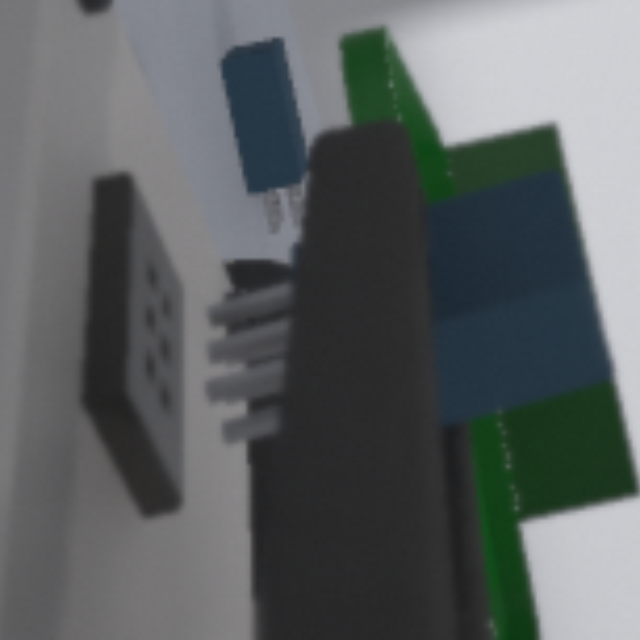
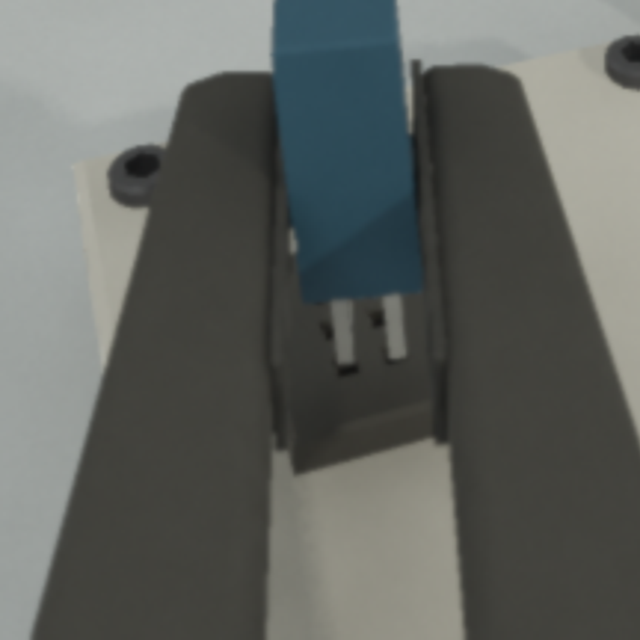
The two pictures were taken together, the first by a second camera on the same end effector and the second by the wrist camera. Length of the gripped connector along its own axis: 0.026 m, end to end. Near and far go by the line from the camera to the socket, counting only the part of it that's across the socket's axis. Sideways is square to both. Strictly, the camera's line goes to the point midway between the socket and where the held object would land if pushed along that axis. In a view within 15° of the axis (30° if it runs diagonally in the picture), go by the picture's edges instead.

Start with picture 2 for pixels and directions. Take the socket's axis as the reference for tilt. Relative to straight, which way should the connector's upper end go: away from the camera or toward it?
Its upper end should go toward the camera.
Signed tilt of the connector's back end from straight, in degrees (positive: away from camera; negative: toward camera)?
+2°
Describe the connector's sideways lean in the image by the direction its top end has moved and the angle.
Left, 2°
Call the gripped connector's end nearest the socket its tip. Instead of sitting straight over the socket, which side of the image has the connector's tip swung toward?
Right
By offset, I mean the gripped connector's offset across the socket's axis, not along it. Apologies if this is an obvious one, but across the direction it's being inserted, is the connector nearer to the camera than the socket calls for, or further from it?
nearer
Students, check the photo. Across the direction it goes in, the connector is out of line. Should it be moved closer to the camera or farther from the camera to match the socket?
Farther
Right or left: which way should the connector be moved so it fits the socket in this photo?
left
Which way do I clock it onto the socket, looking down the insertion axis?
Counterclockwise
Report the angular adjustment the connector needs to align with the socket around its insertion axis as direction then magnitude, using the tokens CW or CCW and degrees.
CCW 14
